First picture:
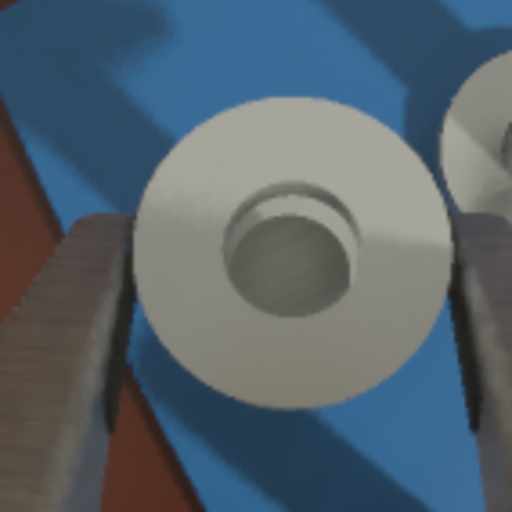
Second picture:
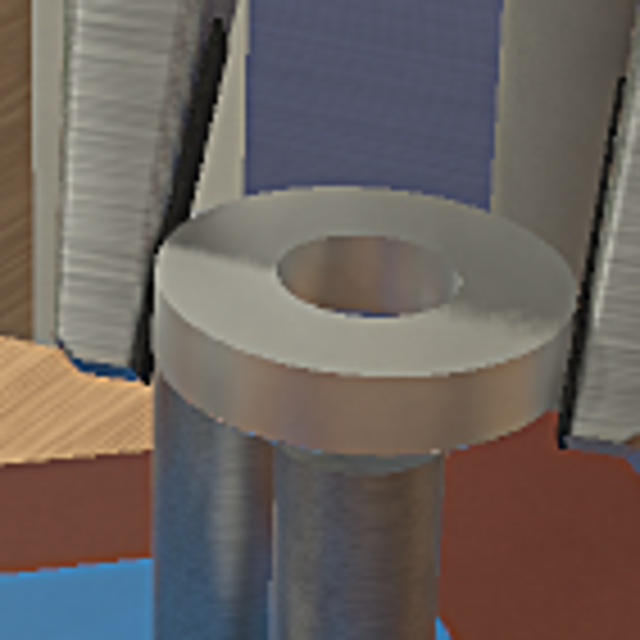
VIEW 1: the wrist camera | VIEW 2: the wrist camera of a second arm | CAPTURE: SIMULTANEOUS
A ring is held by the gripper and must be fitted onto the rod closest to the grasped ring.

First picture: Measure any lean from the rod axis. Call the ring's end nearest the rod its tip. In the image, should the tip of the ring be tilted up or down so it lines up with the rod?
up
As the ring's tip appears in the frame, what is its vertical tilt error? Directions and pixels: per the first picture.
Tip tilted down
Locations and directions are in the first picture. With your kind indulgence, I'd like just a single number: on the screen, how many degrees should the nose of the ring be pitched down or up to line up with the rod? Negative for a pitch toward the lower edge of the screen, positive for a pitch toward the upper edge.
+3.9°
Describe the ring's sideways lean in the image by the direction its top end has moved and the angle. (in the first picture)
Left, 2.4°
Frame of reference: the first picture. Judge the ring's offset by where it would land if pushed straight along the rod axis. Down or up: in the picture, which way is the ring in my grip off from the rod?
up
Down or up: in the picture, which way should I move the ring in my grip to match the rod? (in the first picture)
down
